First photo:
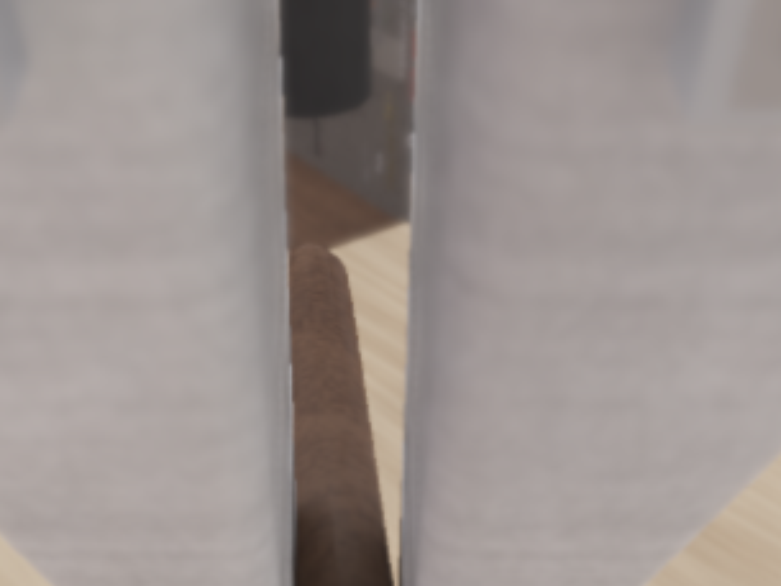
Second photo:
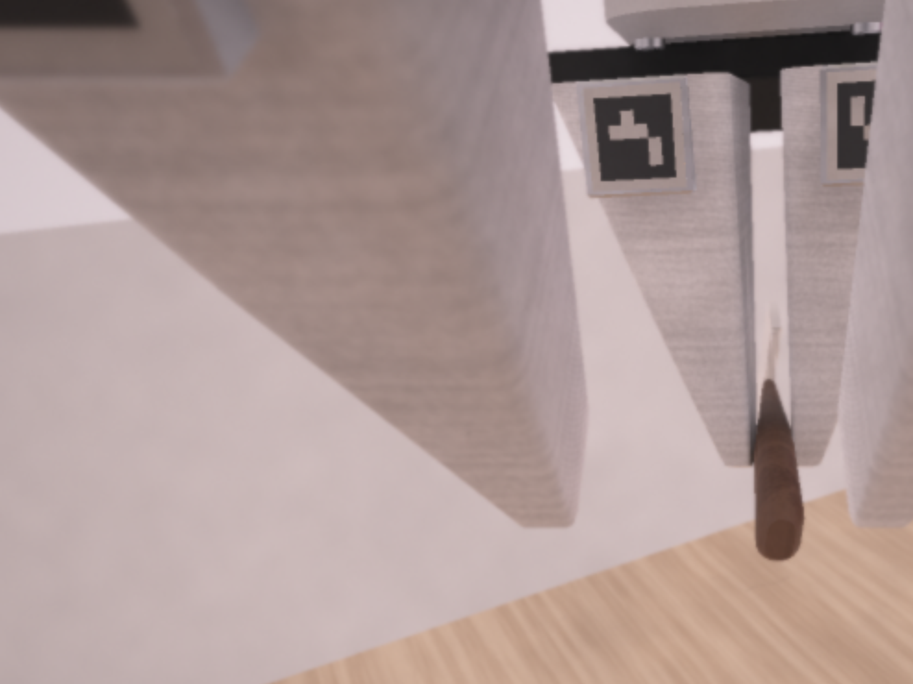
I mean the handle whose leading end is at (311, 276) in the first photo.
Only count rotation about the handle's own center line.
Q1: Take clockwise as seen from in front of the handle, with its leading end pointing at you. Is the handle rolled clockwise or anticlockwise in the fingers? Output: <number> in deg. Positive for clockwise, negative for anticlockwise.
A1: +8.9

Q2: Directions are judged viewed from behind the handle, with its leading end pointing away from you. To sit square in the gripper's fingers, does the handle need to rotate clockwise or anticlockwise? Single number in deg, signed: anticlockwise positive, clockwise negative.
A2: -8.9

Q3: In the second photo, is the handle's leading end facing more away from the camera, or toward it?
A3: toward

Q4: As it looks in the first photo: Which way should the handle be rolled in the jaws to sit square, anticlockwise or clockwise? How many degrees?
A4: 8.9° clockwise

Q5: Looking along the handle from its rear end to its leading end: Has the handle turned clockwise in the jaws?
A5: no
